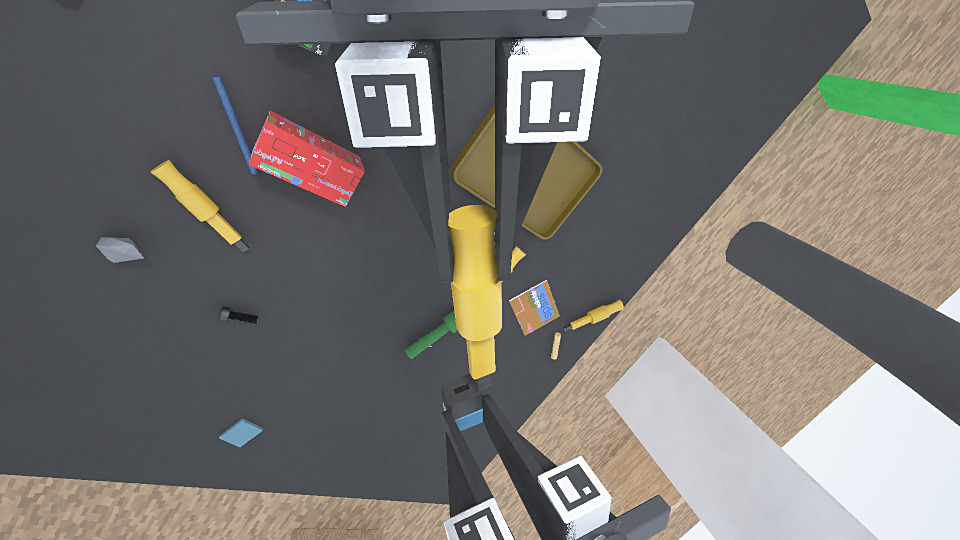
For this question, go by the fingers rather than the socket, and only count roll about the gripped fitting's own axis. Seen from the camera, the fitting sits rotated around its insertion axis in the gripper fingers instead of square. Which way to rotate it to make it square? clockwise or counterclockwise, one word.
clockwise
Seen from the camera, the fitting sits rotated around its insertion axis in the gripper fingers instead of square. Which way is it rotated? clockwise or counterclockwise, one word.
counterclockwise
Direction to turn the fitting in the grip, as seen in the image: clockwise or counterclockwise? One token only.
clockwise
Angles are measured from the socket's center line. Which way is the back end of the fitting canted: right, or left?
It's canted left.
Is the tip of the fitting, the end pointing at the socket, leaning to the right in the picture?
Yes
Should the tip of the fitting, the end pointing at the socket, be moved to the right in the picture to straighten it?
No
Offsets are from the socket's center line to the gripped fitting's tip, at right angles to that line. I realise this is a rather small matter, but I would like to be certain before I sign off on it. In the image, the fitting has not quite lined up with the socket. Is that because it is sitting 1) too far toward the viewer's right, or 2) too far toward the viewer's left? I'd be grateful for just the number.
1
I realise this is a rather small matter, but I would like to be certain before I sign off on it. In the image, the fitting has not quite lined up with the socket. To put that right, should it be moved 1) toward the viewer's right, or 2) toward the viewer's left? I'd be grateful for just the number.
2
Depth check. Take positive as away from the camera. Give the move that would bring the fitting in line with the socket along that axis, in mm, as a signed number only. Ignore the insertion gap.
+3.0
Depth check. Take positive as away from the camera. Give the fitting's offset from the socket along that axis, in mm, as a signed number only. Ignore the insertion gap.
-3.0
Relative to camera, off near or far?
Near
